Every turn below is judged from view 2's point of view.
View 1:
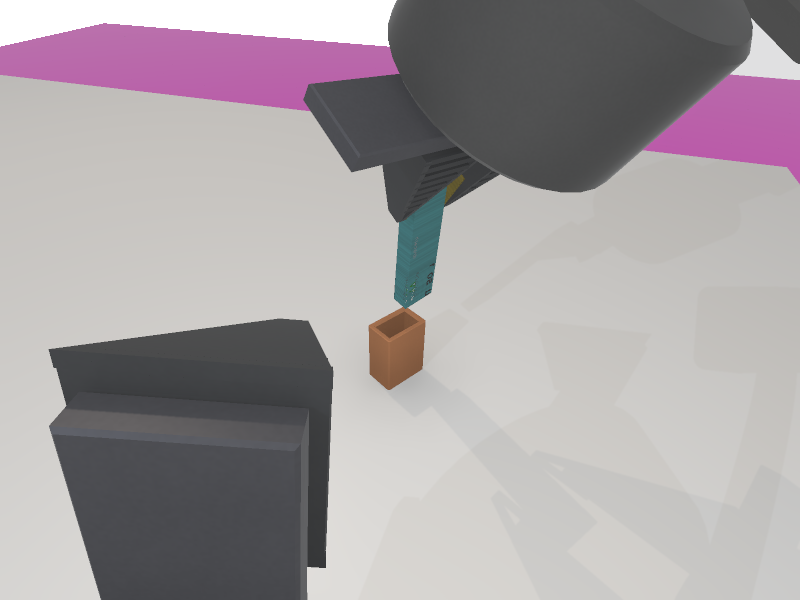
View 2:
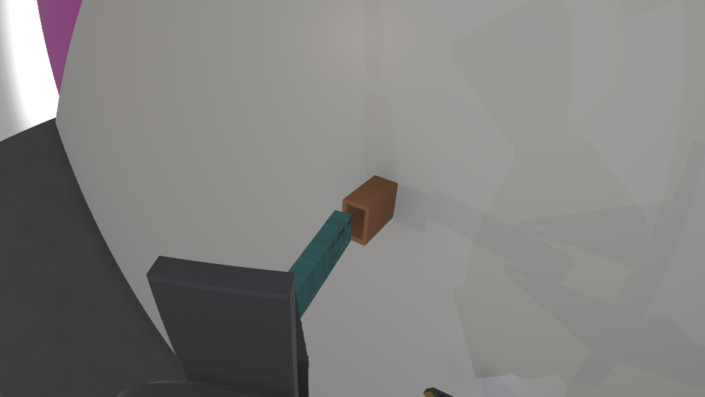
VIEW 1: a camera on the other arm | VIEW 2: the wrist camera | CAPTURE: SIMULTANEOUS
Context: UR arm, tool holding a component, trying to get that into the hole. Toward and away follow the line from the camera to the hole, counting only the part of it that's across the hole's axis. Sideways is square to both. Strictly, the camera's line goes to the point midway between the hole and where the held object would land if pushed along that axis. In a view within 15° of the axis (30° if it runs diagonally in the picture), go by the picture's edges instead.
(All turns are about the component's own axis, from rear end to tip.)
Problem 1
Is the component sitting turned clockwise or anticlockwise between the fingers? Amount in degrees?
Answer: 1° anticlockwise
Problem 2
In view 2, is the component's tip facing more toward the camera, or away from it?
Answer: Away
